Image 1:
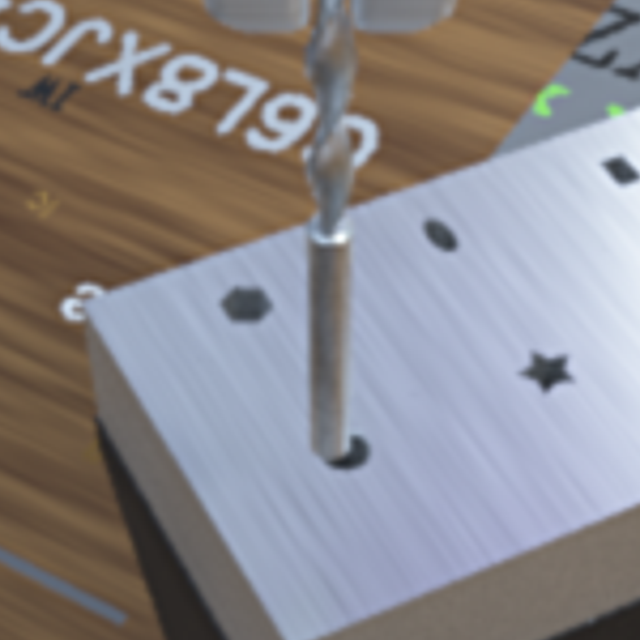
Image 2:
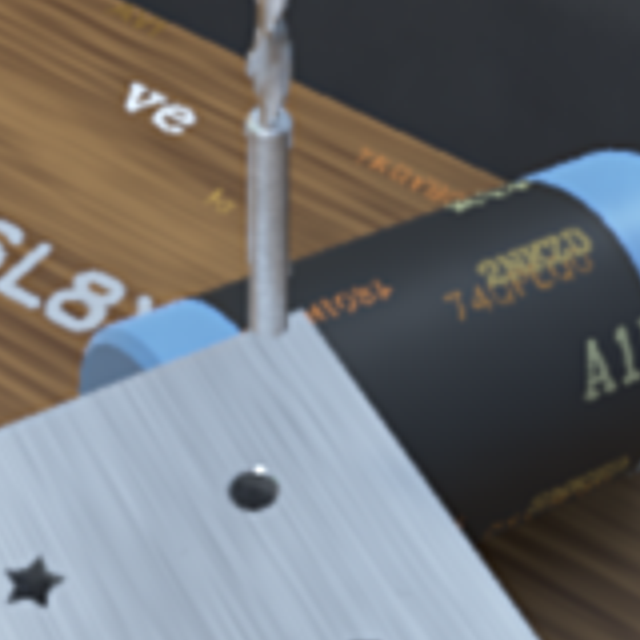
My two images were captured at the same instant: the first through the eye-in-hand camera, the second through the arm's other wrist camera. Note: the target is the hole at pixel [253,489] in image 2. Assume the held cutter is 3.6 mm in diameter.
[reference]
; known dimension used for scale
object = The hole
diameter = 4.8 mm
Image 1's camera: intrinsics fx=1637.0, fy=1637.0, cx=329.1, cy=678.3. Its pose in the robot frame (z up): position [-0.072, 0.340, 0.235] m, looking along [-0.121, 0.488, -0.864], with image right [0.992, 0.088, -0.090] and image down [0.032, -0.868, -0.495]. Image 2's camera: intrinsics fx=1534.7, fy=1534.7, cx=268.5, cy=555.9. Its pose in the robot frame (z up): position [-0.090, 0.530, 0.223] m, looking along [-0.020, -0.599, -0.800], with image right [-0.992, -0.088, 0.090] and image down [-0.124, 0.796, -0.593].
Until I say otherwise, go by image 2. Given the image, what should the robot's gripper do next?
Move the held cutter 1.9 mm to the left and 10.0 mm nearer to the camera. Then slide it straight in.
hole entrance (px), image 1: [345, 449]
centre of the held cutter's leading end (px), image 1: [329, 446]
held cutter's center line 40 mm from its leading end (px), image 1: [329, 48]
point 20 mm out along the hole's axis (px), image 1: [349, 297]
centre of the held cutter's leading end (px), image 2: [269, 326]
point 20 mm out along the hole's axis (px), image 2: [248, 352]
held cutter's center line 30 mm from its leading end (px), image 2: [269, 65]
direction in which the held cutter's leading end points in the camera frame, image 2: [0.00, 0.55, 0.84]
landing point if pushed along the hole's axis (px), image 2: [270, 408]
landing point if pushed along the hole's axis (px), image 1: [328, 532]
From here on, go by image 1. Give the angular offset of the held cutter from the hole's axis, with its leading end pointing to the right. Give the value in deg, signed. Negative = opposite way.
0.7
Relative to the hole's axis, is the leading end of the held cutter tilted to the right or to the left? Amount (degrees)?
right, 0.7°
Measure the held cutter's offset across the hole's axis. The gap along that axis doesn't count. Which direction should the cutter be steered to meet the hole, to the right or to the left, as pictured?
It should be steered to the right.
